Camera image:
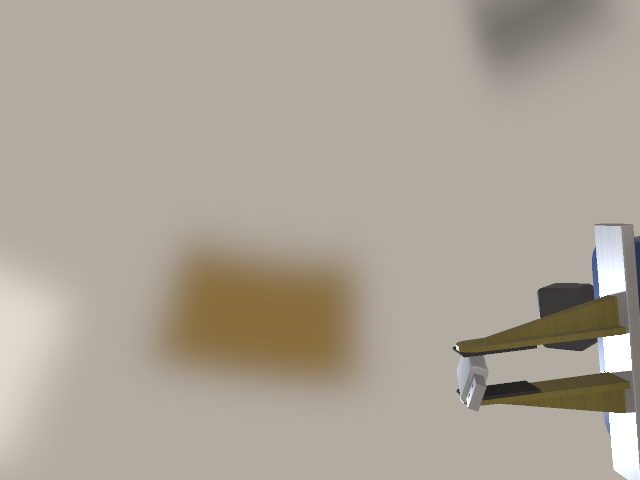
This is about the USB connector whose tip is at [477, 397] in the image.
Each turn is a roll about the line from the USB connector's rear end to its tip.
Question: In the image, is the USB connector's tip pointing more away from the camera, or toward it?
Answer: toward
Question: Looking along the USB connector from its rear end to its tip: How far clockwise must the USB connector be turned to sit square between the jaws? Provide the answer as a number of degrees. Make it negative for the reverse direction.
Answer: 21.8
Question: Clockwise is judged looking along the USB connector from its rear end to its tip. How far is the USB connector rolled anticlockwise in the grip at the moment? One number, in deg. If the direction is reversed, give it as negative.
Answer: 21.8
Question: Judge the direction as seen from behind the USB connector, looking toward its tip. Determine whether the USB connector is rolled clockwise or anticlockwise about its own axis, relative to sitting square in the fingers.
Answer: anticlockwise
